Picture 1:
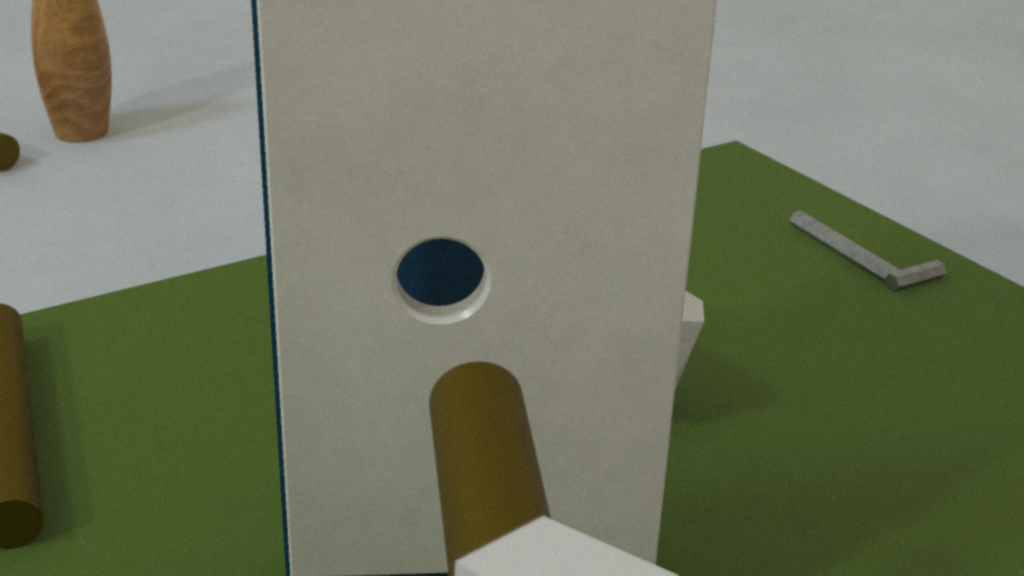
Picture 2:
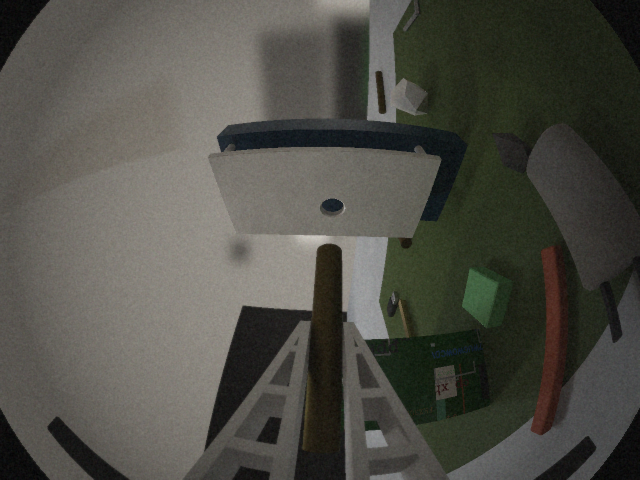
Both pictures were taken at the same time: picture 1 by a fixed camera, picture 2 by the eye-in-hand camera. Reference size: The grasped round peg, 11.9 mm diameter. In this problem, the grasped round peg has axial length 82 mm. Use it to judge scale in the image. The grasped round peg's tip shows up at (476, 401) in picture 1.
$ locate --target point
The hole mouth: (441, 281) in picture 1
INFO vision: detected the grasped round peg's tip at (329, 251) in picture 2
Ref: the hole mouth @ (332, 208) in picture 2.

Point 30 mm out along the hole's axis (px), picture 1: (449, 392)
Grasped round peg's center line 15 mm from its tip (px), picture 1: (488, 472)
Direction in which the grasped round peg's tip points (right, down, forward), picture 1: [-0.12, -0.48, 0.87]
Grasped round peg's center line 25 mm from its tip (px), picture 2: (327, 299)
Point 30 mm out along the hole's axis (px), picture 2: (332, 249)
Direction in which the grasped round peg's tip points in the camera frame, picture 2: [0.05, -0.74, 0.67]
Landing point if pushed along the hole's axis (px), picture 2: (330, 204)
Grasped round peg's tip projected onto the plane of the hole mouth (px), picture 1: (462, 273)
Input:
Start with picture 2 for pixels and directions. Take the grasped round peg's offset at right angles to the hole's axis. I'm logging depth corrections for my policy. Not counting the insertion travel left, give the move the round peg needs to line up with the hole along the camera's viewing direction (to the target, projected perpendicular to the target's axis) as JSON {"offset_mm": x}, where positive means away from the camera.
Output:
{"offset_mm": 3}
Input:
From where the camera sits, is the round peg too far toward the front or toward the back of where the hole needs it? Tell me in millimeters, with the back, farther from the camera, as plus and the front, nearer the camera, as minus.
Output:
-3 mm
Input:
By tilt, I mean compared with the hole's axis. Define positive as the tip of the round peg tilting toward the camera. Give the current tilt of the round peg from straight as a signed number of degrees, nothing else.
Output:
-2
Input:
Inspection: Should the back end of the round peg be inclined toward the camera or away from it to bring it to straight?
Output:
The back end should be inclined 2° away from the camera.
